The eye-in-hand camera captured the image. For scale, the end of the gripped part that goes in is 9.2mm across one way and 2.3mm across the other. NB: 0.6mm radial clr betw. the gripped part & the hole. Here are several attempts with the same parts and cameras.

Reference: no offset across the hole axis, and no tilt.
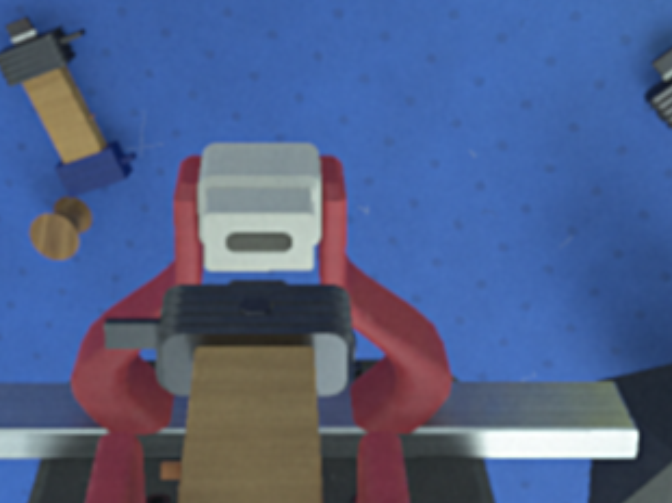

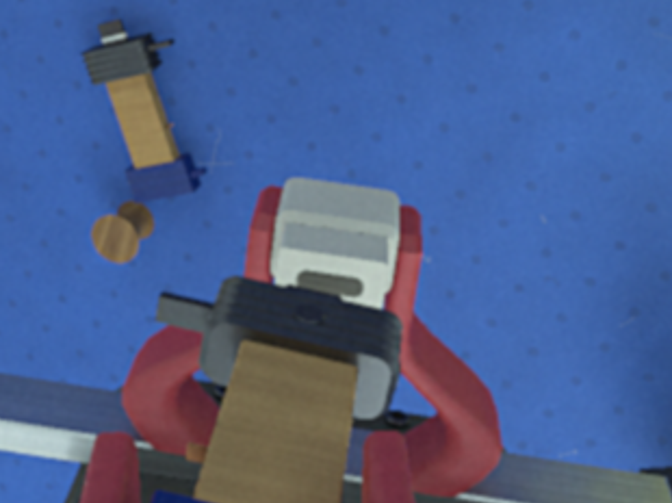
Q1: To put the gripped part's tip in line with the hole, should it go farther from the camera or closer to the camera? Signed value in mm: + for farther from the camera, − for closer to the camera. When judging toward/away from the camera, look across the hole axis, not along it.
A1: +3.8
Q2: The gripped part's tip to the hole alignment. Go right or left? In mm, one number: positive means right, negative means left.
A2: +2.2
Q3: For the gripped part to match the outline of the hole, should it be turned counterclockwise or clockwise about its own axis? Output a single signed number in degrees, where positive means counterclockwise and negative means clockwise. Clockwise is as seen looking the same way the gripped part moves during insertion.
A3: +4
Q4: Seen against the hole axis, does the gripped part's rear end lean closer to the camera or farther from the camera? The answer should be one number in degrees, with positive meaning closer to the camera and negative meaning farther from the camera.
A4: 0
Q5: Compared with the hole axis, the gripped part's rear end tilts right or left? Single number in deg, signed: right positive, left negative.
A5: -2
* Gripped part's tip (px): x=313, y=296
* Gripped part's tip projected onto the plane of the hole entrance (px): x=318, y=260

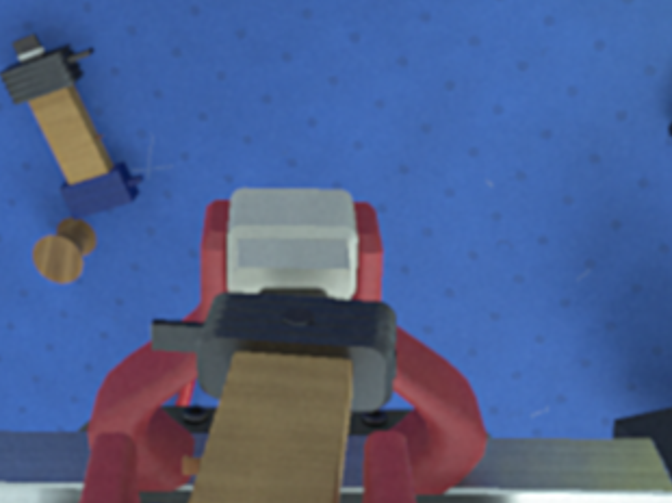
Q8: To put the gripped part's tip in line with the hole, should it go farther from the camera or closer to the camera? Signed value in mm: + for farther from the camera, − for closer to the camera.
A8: +0.7
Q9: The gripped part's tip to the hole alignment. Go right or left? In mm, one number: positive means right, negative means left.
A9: -2.3
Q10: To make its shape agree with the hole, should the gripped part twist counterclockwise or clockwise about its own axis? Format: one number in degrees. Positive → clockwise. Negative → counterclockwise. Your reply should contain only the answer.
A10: +1
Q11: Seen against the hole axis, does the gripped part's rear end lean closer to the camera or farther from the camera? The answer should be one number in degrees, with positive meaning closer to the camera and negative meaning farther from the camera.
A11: +3
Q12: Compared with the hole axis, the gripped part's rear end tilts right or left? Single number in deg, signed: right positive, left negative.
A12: -7
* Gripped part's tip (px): x=308, y=301
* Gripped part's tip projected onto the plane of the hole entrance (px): x=308, y=293
